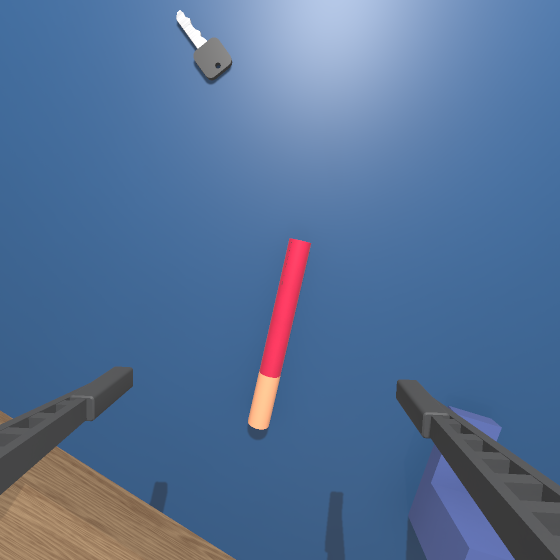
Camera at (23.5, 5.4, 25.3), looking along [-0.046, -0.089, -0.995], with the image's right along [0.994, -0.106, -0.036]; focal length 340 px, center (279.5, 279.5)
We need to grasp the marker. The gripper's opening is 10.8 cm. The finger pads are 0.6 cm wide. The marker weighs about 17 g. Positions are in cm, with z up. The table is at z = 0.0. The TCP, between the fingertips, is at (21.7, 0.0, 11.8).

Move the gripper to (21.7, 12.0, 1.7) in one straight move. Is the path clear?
Yes

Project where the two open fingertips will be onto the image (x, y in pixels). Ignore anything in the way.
(176, 151) and (335, 155)
